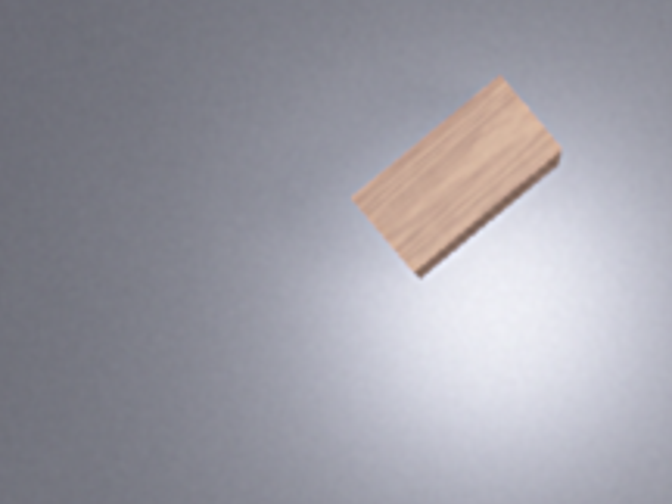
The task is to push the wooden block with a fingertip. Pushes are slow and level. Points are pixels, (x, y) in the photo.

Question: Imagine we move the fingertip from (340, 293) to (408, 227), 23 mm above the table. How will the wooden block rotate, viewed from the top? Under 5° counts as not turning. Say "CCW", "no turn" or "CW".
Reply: no turn
